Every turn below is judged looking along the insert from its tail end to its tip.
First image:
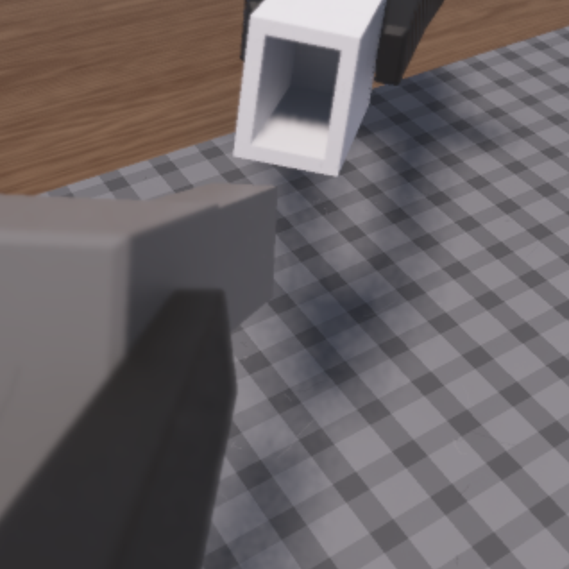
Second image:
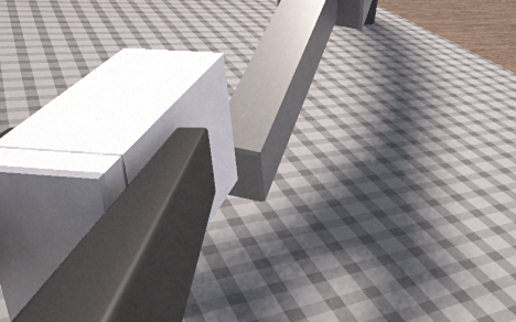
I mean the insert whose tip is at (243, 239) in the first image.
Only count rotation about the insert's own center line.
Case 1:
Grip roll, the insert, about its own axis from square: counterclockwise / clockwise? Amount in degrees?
2.9° clockwise
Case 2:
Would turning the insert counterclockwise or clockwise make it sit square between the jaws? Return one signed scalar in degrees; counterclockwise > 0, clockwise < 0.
2.9
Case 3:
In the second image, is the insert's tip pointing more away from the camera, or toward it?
toward
